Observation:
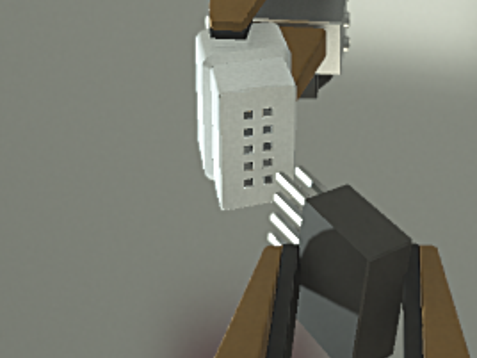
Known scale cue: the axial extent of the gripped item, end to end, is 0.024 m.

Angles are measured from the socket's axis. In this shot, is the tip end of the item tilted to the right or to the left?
It's tilted to the left.

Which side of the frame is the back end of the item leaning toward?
Right

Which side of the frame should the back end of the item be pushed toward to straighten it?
Left

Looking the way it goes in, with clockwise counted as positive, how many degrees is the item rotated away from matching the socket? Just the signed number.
+7

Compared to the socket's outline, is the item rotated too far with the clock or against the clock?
with

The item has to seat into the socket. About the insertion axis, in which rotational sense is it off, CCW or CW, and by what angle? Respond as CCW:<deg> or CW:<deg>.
CW:7

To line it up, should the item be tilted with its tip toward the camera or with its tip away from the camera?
Tilt it 6° with its tip away from the camera.

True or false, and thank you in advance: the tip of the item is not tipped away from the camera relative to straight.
True

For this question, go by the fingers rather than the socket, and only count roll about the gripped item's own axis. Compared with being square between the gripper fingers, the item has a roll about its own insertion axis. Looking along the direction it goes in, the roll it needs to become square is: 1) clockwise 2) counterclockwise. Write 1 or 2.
2

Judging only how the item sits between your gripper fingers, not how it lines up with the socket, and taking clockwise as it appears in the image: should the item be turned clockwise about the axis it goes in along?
No

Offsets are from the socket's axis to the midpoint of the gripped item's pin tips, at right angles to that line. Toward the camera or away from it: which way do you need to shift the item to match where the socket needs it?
Away

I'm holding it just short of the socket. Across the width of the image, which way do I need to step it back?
To the left.

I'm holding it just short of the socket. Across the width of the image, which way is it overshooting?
To the right.

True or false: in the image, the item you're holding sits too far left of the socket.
False
